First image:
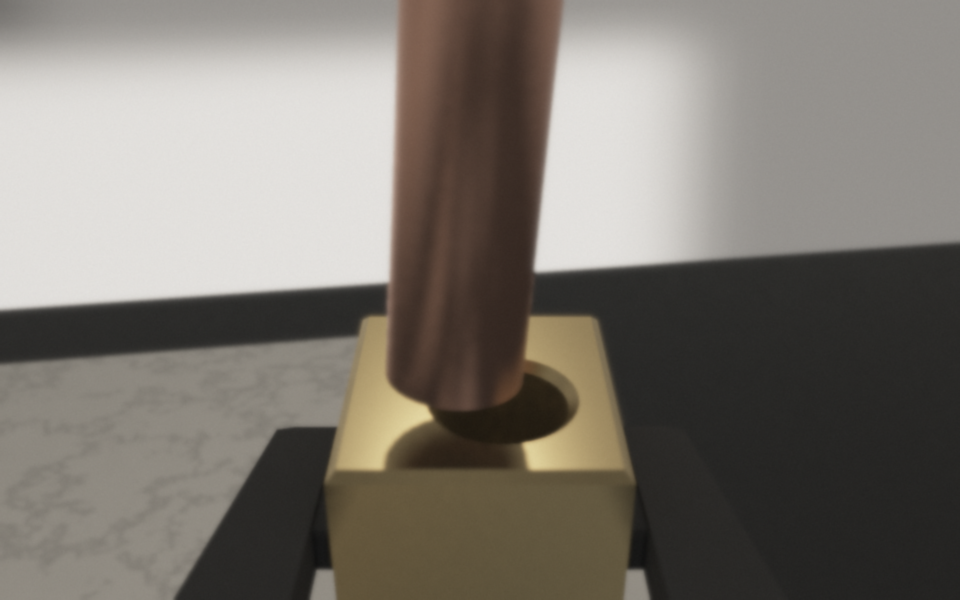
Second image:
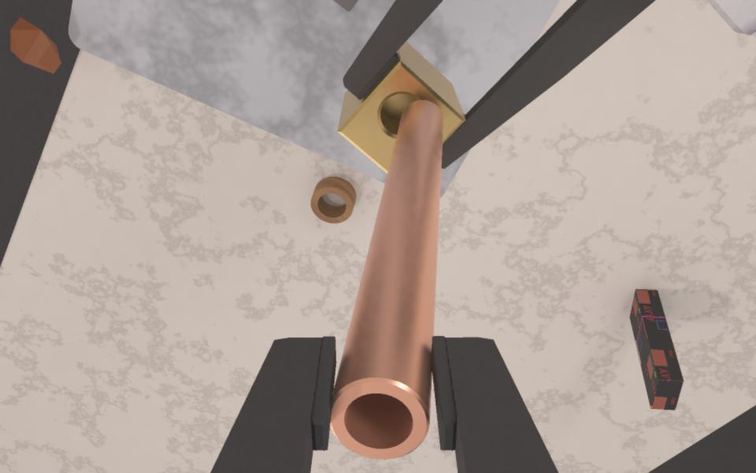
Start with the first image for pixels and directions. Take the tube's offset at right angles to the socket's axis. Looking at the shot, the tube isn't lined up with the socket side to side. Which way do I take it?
Right

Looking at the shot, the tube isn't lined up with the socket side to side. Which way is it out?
Left

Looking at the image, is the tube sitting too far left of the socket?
Yes

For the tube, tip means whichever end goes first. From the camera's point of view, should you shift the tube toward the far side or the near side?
The far side

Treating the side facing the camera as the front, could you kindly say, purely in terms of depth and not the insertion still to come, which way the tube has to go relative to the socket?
Toward the back

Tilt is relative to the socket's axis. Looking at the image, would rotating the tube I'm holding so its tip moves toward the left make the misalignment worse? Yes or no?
Yes

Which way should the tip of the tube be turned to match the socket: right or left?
Right

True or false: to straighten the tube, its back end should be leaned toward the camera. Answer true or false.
true

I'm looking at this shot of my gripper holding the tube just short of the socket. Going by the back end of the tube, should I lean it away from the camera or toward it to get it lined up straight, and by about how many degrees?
Toward the camera, 3°
